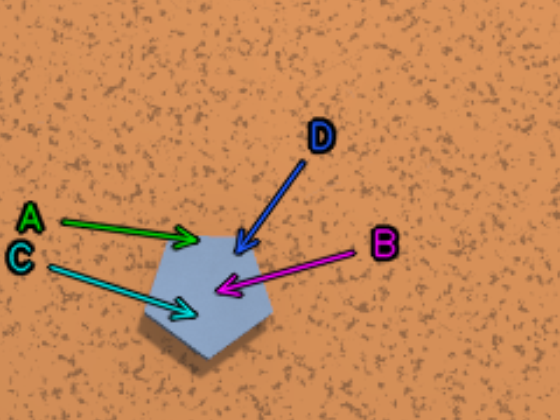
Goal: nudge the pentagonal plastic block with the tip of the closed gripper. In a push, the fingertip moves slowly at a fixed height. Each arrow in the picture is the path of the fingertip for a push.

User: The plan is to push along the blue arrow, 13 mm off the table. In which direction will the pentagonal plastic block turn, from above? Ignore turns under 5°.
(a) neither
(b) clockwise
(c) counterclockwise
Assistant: a
